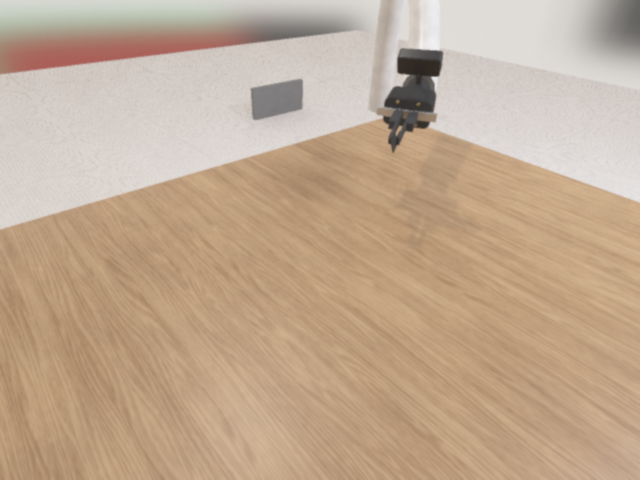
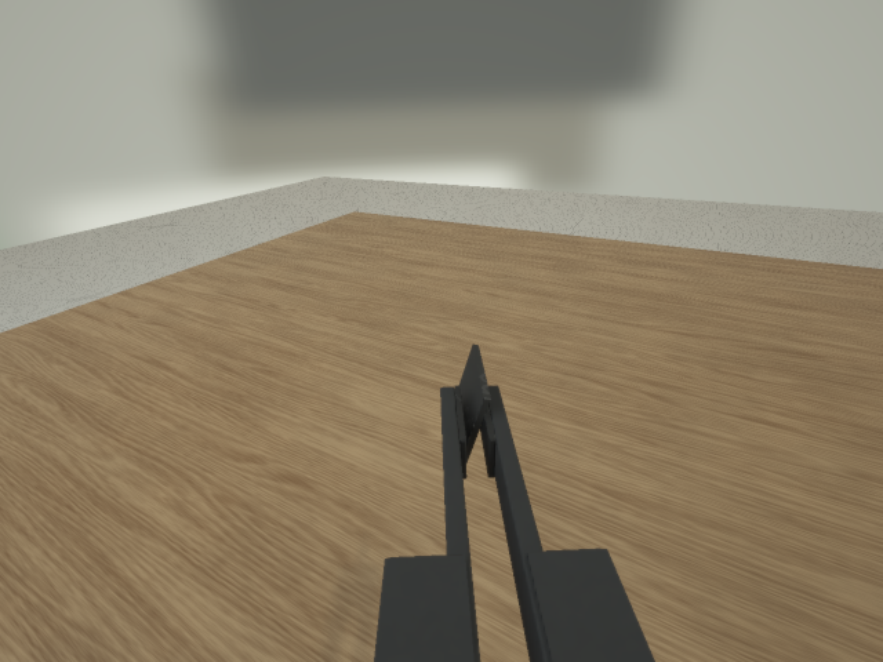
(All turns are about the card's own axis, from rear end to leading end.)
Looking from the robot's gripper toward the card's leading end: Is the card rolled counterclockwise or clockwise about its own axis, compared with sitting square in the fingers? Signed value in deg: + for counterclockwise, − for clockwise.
-17
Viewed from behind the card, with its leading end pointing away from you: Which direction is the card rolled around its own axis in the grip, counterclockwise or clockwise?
clockwise
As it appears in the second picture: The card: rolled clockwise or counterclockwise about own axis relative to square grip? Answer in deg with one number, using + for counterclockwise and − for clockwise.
-17
